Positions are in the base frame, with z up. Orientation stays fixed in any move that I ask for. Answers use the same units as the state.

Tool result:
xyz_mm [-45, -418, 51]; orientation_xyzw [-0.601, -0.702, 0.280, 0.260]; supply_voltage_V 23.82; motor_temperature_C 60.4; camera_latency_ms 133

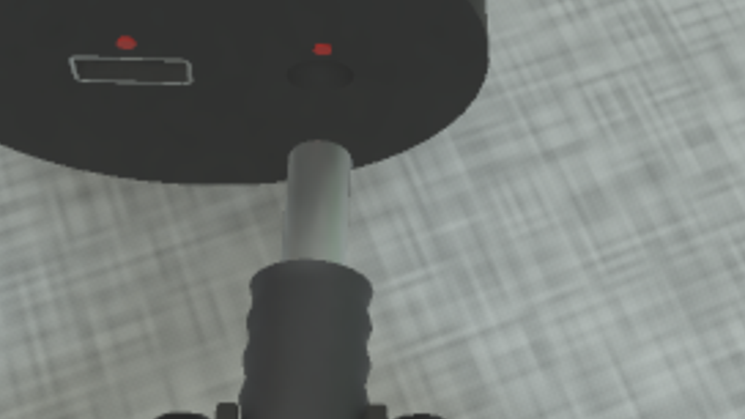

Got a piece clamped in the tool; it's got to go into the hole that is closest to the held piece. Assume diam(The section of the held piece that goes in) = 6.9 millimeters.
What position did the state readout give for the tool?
[-45, -418, 51]
